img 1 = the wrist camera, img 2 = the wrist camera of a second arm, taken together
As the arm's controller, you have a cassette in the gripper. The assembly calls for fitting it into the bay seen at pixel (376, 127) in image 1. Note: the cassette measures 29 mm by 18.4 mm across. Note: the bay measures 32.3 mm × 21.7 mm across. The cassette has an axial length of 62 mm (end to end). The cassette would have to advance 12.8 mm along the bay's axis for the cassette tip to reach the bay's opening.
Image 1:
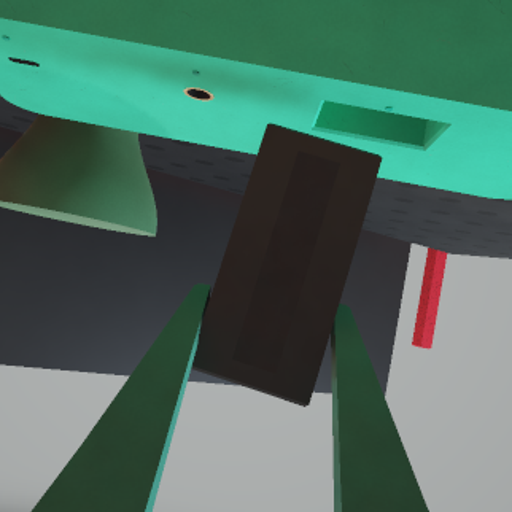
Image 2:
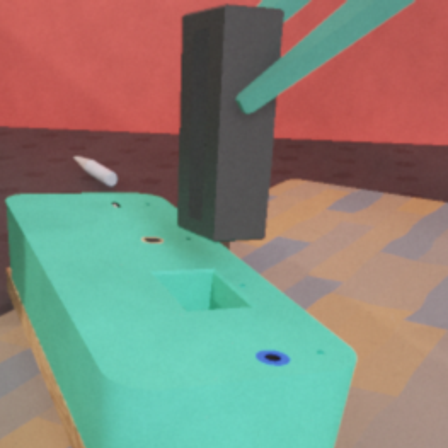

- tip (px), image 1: (321, 149)
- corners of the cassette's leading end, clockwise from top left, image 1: (271, 123), (379, 155), (368, 173), (269, 144)
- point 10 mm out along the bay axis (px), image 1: (370, 161)
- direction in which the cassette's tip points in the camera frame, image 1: [0.31, -0.94, 0.15]
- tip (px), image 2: (219, 233)
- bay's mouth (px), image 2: (201, 288)
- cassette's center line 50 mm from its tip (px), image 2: (228, 59)
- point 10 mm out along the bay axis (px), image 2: (205, 257)
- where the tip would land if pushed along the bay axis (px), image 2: (215, 271)
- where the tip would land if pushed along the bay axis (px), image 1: (329, 102)
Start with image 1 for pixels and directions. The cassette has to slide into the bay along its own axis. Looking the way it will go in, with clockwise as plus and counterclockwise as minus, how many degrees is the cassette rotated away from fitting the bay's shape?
-3°
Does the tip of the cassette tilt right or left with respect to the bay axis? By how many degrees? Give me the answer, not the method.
right, 7 degrees
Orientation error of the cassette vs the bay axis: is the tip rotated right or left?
right
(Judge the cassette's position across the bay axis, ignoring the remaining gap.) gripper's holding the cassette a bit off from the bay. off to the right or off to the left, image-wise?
to the left
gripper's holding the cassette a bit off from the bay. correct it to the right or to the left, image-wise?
to the right
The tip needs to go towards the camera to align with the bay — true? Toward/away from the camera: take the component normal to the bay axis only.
no
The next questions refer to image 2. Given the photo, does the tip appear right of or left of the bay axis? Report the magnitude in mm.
right, 4 mm
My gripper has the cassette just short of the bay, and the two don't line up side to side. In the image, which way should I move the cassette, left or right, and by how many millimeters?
Left, 4 mm
